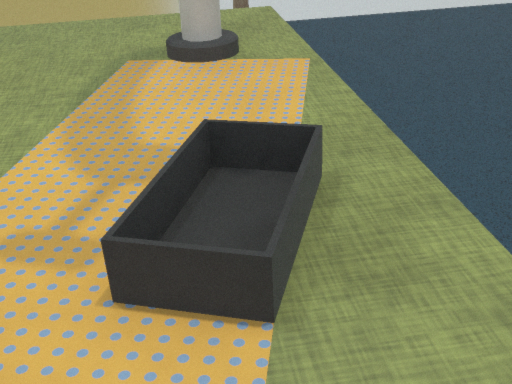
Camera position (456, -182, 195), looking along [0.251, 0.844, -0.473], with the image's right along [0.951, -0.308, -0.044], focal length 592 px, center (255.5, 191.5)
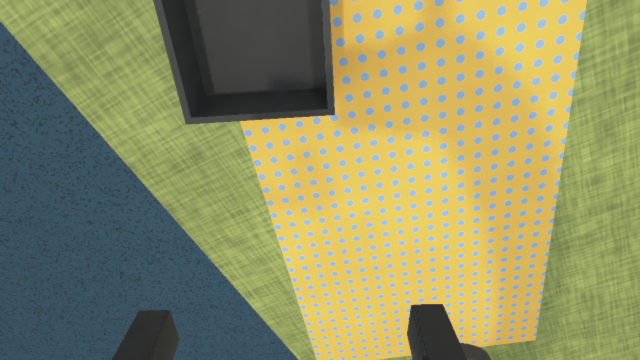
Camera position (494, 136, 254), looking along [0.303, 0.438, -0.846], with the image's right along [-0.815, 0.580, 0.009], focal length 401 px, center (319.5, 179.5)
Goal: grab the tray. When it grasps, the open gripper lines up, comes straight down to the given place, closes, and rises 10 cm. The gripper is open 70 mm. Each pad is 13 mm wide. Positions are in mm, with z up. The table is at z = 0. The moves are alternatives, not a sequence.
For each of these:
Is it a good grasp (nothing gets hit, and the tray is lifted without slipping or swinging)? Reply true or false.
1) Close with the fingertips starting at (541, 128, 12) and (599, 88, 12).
true
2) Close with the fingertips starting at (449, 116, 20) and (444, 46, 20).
false
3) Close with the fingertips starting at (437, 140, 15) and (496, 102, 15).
true
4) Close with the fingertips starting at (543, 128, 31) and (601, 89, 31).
true
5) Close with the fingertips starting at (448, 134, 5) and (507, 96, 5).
true
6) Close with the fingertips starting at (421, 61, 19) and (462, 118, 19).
false
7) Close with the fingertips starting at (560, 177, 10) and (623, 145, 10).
true
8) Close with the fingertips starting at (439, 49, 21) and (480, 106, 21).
false
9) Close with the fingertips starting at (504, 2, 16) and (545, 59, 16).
false
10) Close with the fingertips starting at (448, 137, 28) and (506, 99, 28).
true
